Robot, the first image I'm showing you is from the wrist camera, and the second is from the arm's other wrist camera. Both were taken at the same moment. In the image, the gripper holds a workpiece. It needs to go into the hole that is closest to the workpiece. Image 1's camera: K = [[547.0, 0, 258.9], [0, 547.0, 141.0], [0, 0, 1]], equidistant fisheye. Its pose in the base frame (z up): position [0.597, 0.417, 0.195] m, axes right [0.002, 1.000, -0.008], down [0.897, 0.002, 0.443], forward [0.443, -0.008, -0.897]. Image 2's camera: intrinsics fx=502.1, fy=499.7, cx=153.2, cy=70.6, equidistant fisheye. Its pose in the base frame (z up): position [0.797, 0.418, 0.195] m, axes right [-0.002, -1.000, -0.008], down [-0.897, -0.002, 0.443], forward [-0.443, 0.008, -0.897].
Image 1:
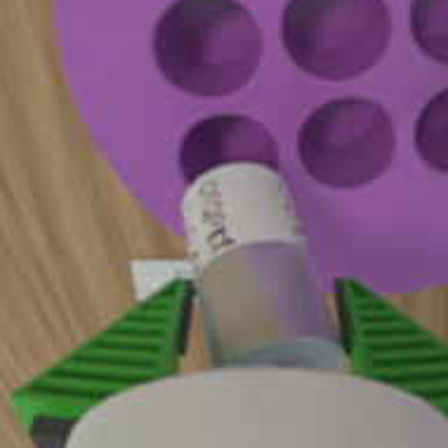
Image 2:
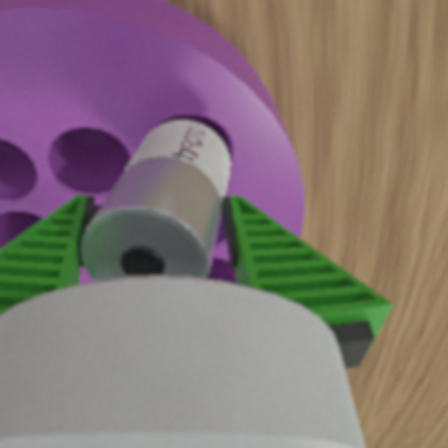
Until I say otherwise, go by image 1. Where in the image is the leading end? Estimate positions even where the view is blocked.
(235, 203)
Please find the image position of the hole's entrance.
(229, 162)
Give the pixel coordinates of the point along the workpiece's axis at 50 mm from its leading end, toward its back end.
(270, 339)
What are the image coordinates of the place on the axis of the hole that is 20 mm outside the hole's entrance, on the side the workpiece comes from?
(225, 193)
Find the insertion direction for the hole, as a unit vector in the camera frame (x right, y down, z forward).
[0.01, -0.44, 0.90]
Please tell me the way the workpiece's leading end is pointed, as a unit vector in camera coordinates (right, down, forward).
[-0.20, -0.60, 0.77]
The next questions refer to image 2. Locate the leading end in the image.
(183, 163)
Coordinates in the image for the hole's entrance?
(188, 152)
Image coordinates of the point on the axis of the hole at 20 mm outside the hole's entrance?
(191, 185)
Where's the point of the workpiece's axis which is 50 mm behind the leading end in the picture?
(152, 240)
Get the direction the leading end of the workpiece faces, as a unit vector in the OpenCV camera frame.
[0.22, -0.25, 0.94]
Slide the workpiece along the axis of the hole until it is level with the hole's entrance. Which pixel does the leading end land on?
(182, 139)
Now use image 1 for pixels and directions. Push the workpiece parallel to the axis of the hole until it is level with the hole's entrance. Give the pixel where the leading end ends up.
(237, 178)
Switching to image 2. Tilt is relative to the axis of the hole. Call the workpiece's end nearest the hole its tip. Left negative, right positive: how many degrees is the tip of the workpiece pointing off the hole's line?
11°
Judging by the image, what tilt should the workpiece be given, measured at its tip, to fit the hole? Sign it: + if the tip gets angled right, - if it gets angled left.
-11°
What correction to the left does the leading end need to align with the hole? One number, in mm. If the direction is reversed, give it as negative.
-2
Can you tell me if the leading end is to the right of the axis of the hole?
No
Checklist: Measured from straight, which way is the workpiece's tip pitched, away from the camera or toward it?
The tip is pitched 13° away from the camera.
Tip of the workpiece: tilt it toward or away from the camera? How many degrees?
Toward, 13°
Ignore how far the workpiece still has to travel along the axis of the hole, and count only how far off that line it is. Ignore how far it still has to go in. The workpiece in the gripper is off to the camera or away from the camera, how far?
To the camera, 7 mm.
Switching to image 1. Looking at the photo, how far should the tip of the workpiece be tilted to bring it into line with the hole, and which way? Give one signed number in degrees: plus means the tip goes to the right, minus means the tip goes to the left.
13°
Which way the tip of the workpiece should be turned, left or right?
It should be turned to the right.
